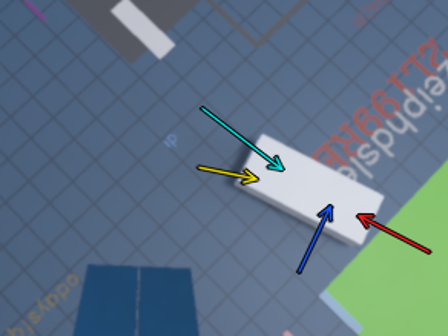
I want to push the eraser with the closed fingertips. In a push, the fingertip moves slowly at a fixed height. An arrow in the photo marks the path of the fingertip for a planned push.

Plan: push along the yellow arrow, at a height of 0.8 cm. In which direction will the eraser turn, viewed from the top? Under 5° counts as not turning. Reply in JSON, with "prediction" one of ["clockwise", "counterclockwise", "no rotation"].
{"prediction": "no rotation"}
